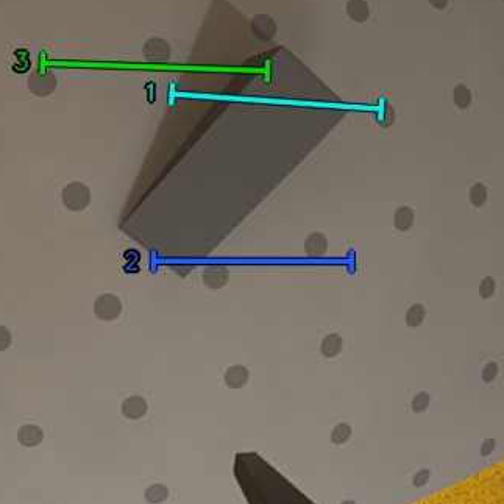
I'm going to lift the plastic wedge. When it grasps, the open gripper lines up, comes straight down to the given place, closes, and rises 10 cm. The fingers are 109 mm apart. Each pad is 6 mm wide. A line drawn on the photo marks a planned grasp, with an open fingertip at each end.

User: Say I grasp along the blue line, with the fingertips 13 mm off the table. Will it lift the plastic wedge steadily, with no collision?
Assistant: No.
